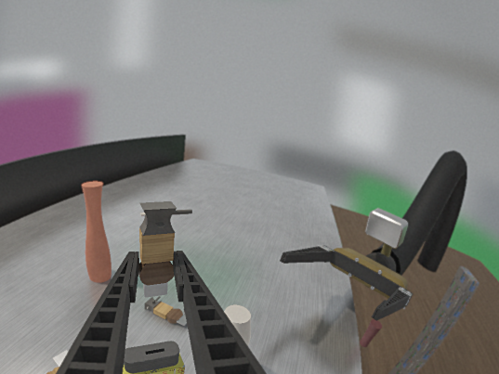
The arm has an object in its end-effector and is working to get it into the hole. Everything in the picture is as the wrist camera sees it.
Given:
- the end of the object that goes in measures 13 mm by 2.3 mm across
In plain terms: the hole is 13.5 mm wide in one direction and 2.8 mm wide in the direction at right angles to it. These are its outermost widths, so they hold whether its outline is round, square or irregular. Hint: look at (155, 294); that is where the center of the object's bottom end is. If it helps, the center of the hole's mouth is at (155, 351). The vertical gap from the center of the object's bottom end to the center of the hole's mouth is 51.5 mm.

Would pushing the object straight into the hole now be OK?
Yes. It's lined up and straight, so guide it straight in.
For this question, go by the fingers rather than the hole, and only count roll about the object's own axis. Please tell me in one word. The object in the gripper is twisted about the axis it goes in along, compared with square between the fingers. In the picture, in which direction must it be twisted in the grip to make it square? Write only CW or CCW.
CW
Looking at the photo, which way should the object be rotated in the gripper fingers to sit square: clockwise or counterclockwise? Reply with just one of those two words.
clockwise
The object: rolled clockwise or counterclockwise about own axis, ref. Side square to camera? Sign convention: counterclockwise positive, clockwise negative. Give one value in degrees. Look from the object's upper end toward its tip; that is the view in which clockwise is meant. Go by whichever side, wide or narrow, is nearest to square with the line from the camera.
14
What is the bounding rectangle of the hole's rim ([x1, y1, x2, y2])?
[145, 348, 165, 354]
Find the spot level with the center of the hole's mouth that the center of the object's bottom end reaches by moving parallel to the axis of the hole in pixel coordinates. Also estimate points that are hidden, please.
(155, 351)
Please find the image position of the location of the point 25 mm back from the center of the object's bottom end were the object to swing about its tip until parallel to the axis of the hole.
(156, 257)
